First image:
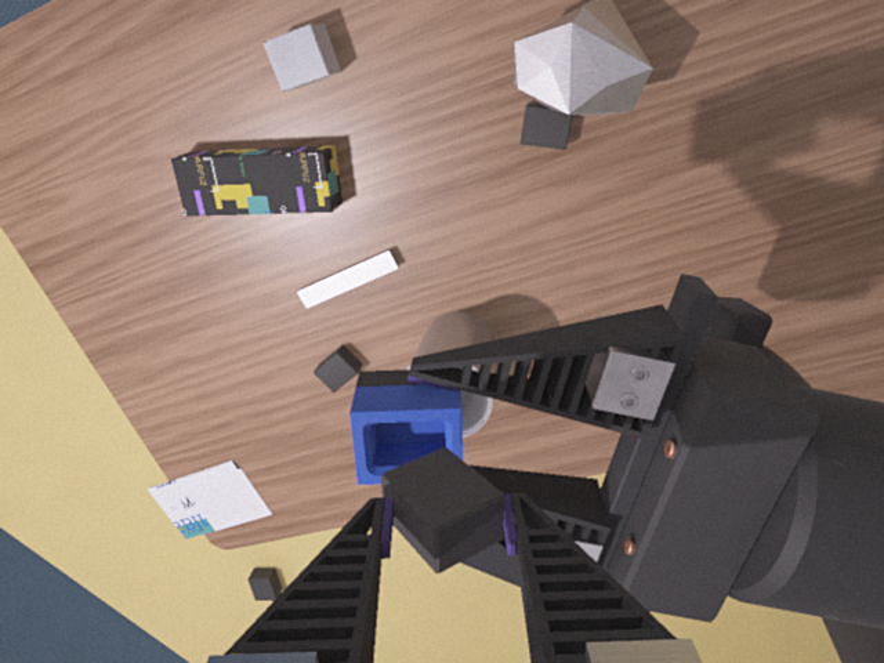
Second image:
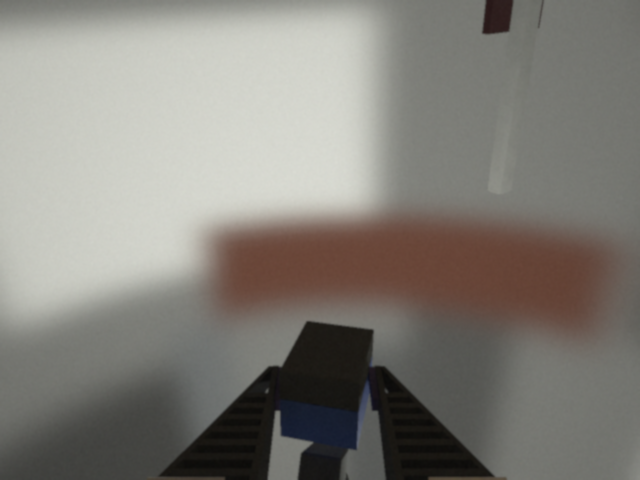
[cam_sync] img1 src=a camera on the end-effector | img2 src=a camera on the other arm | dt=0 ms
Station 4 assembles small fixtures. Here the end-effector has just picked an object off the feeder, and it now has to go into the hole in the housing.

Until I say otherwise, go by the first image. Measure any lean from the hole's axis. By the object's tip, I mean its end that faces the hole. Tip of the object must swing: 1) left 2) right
2
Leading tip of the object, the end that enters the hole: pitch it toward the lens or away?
Toward the lens
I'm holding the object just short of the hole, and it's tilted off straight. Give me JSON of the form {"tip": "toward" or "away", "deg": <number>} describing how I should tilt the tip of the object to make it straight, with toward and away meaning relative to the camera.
{"tip": "toward", "deg": 3}
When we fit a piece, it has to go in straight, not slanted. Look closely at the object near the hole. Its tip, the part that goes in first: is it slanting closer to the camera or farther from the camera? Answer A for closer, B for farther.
B
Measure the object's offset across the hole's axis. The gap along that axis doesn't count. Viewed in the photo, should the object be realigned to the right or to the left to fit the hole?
Left
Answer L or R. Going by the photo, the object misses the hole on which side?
R
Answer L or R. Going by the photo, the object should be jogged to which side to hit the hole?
L
